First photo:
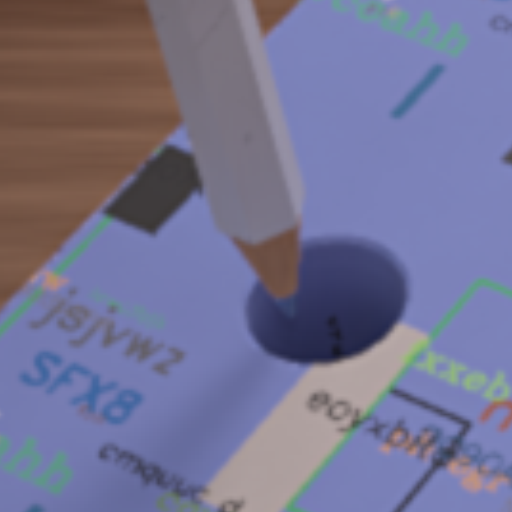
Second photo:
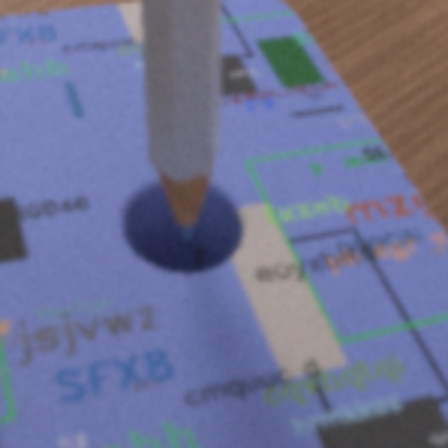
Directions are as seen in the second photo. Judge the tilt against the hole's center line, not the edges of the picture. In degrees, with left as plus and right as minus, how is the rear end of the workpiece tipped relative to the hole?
+5.9°
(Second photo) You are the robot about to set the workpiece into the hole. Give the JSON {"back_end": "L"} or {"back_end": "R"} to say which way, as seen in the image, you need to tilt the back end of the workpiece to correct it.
{"back_end": "R"}
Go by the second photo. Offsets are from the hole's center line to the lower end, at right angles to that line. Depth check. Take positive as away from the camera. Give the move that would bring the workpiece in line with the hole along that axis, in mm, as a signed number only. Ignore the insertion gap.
+3.2
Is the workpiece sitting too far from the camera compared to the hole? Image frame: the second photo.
No
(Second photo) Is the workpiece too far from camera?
No
